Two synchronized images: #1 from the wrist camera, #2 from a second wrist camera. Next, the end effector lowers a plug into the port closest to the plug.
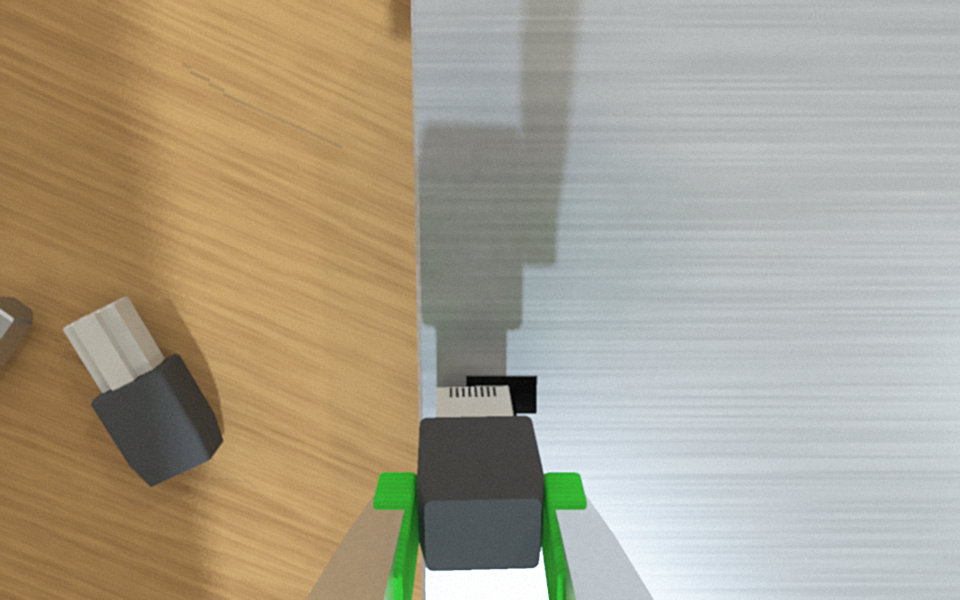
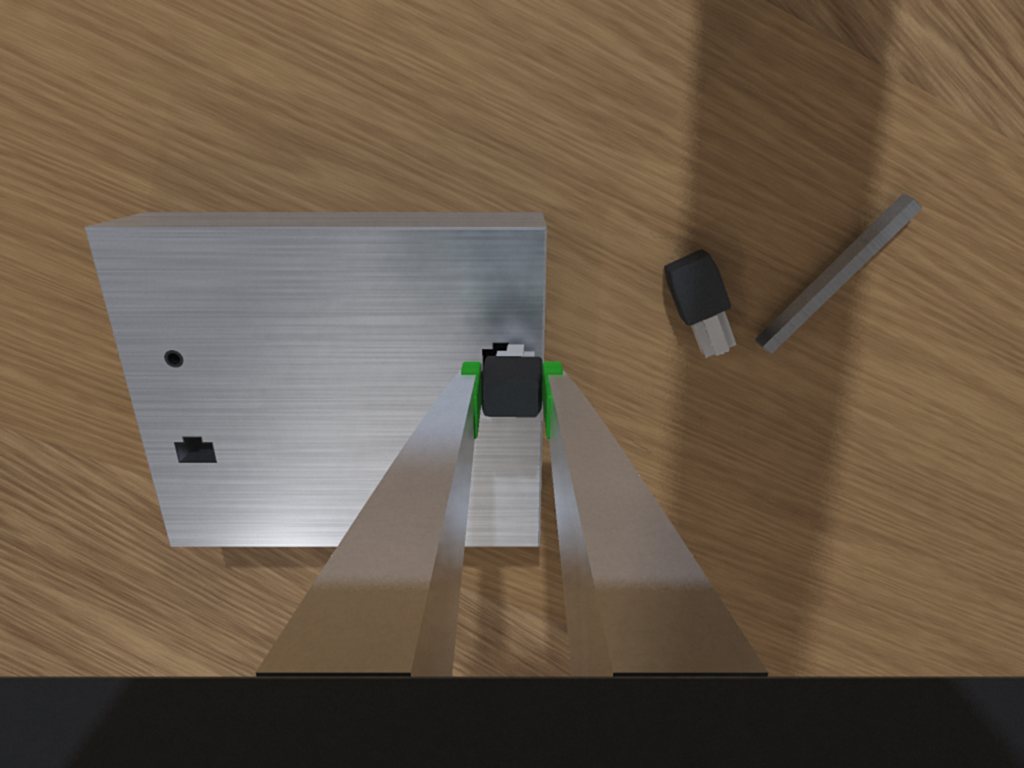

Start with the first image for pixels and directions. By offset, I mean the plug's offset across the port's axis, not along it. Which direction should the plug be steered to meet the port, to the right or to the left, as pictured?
It should be steered to the right.
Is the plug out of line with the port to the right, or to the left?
left
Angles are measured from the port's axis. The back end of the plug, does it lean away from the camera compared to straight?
Yes
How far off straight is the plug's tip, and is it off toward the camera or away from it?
5°, toward the camera
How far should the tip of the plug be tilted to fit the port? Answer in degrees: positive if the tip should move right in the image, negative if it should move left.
+2°
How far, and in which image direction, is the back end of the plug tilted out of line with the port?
2° to the right
